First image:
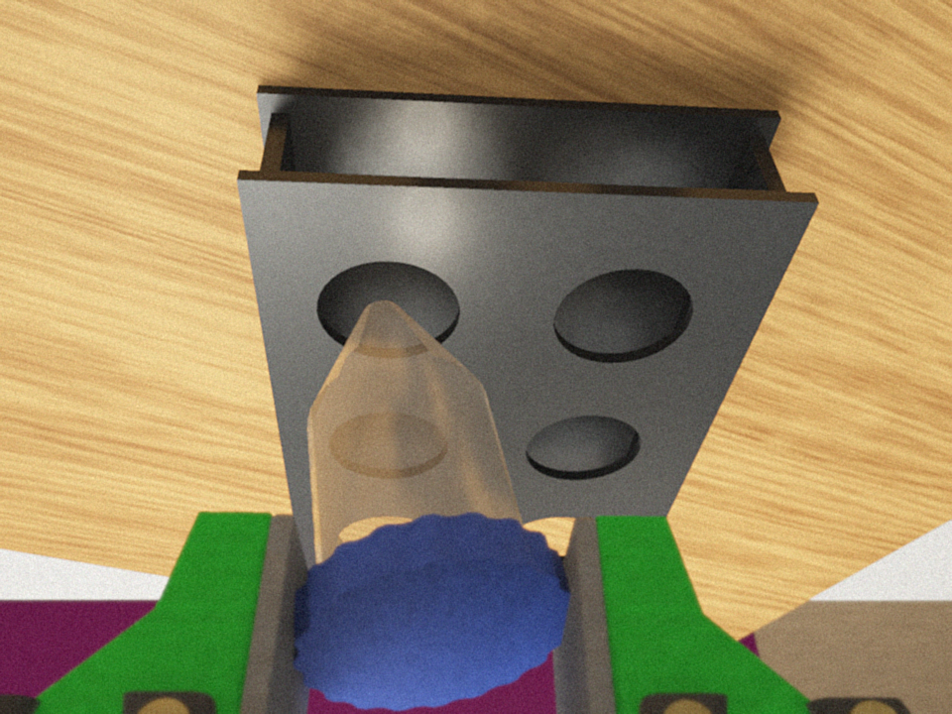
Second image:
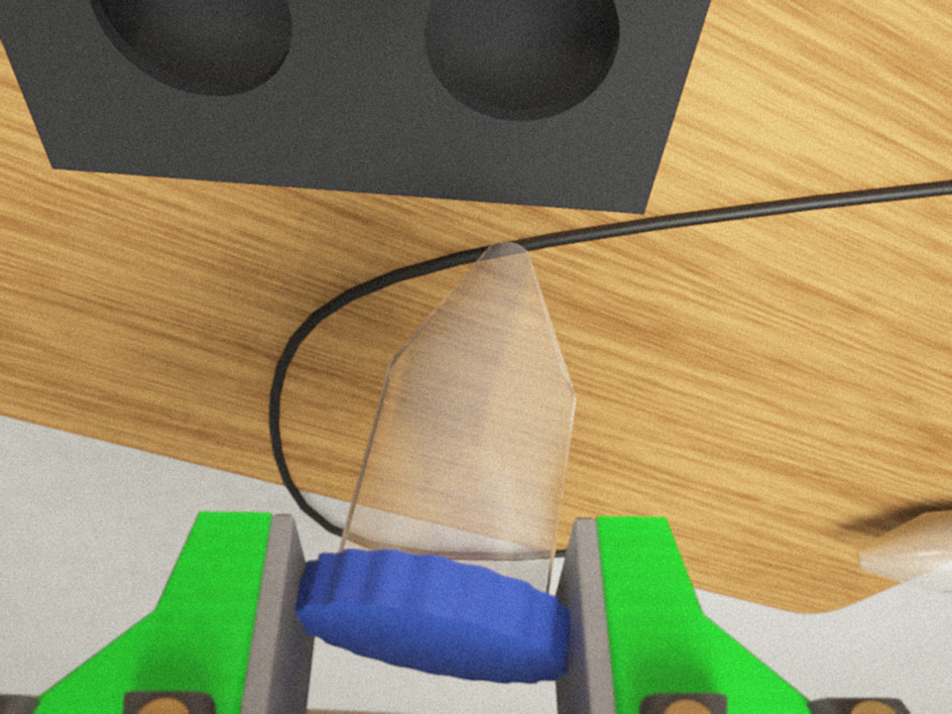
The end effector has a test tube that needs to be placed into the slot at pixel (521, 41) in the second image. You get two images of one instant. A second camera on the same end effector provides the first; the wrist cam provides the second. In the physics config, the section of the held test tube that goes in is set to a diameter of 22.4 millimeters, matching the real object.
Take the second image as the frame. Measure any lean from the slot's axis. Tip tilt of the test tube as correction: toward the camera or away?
As correction, the tip should be tilted 6° away from the camera.
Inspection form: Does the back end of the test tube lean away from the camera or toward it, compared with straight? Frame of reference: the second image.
The back end leans 6° away from the camera.
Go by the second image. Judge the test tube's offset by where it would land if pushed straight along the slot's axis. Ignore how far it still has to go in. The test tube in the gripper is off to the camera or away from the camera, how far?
Away from the camera, 19 mm.
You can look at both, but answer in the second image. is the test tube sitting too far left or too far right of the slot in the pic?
too far left
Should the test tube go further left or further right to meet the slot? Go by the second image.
right
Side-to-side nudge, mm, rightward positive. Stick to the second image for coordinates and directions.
2 mm
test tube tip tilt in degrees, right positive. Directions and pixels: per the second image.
9
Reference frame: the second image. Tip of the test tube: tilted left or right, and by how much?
Right by 9°
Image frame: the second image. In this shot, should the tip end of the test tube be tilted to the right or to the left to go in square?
It should be tilted to the left.
